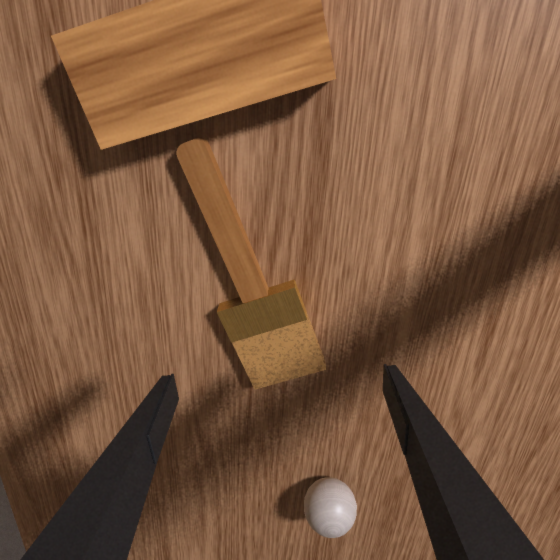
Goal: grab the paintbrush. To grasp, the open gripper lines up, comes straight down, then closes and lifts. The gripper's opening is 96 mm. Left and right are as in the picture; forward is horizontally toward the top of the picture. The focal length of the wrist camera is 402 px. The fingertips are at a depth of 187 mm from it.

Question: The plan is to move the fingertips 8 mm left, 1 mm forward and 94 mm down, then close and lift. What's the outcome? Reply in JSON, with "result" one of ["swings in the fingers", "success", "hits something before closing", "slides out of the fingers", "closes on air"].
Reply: {"result": "success"}

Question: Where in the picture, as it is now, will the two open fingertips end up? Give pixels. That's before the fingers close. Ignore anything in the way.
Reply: (198, 294) and (339, 287)

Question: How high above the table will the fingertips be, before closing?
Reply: 8 mm

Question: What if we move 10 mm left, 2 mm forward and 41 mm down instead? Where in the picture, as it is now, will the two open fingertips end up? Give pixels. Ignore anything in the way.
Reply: (177, 335) and (349, 326)

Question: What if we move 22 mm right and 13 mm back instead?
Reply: (225, 408) and (427, 399)

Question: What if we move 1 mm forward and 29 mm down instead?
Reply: (189, 348) and (370, 340)

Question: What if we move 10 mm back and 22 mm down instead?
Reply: (189, 373) and (371, 365)
